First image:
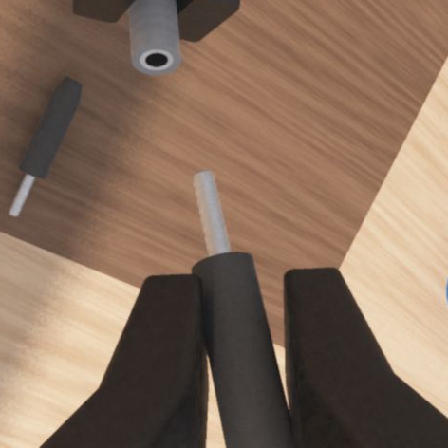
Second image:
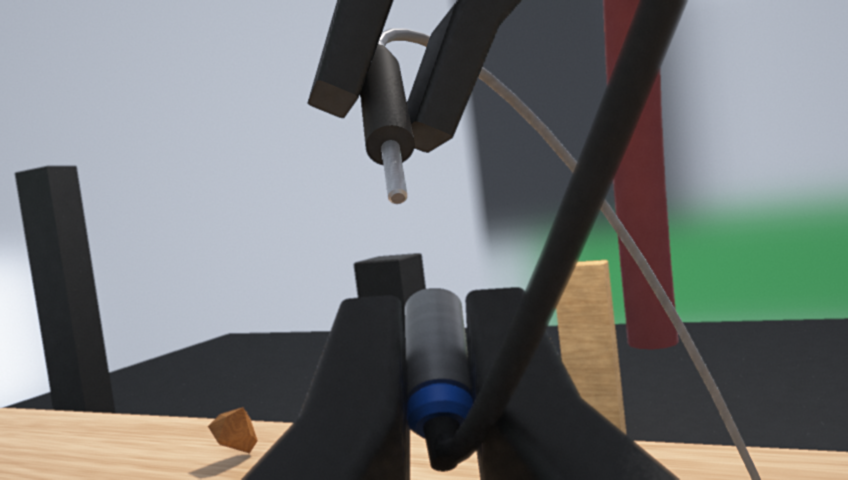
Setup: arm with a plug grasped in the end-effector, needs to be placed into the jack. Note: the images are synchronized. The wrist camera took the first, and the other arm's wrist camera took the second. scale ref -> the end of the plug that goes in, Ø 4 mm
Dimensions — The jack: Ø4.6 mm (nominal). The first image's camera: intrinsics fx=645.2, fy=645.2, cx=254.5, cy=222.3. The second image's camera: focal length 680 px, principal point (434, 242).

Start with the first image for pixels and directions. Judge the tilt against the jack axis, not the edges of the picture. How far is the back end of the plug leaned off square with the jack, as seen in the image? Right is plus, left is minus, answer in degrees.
5.5°

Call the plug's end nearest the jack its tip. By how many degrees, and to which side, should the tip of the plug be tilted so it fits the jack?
5.5° to the right

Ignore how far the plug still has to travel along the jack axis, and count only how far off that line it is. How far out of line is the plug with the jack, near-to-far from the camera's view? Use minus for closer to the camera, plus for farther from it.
-1.2 mm

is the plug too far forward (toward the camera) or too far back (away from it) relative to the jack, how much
too far forward, 1.2 mm

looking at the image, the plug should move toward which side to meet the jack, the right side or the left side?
the left side

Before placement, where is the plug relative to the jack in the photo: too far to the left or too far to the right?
It's too far to the right.
